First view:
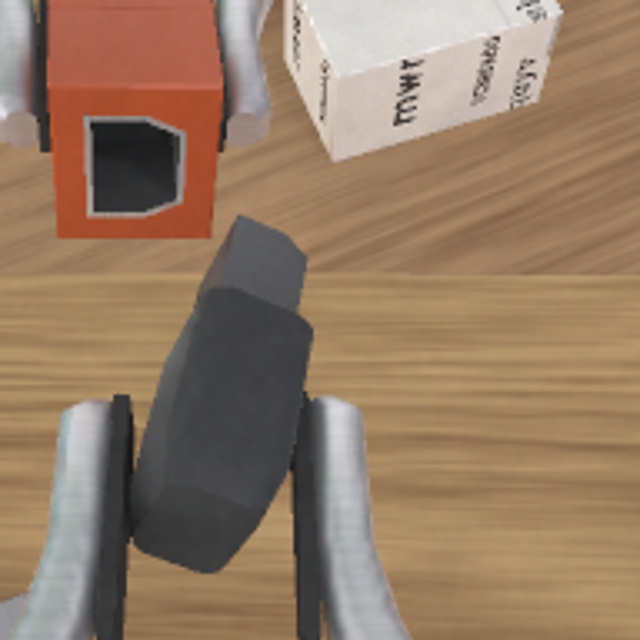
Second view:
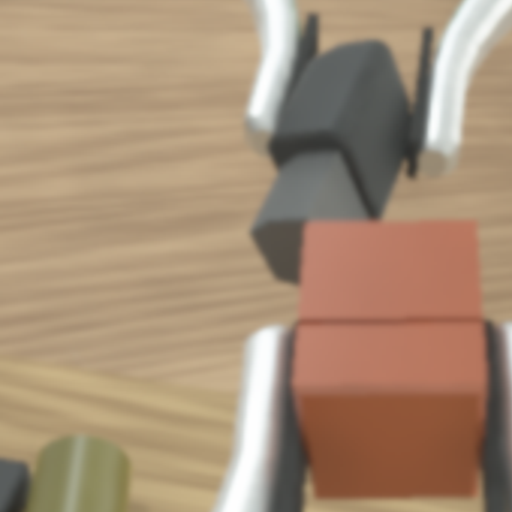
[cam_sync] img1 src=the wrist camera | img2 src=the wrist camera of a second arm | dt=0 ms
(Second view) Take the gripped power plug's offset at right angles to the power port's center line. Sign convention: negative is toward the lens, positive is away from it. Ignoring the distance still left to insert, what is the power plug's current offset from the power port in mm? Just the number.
7

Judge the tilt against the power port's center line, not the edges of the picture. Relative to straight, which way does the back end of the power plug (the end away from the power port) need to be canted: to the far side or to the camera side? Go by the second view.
Far side

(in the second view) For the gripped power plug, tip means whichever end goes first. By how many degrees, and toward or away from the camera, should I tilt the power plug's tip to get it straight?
2 degrees, toward the camera.

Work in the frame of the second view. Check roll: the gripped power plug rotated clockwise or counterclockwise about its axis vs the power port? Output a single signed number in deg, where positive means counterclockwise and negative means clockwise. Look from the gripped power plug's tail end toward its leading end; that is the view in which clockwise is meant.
-17

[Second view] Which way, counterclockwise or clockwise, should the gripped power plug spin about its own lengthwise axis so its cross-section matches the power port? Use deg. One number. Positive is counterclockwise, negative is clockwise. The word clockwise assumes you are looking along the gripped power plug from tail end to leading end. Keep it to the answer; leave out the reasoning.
17

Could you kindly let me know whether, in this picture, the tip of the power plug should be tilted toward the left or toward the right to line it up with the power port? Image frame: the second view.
The tip should be tilted toward the right.

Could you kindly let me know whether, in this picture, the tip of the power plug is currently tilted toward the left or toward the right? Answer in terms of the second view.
The tip is tilted toward the left.
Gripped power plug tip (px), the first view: x=256, y=265
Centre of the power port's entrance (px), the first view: x=135, y=168
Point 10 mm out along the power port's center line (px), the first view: x=139, y=225
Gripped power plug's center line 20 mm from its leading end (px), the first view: x=226, y=390
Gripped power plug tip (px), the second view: x=292, y=256
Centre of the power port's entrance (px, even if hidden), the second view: x=394, y=285
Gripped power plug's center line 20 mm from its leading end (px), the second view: x=336, y=158
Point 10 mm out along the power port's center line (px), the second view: x=394, y=227
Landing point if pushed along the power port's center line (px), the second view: x=286, y=316
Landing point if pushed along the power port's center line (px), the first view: x=247, y=205
